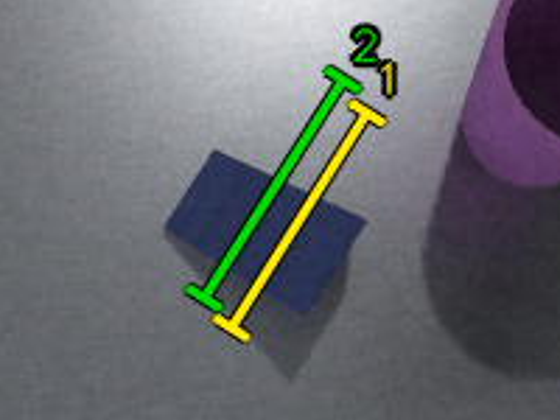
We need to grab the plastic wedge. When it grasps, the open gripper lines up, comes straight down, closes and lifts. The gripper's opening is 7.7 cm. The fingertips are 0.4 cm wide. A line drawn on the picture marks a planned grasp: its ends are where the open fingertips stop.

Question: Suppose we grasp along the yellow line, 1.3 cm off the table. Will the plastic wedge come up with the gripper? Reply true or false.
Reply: true
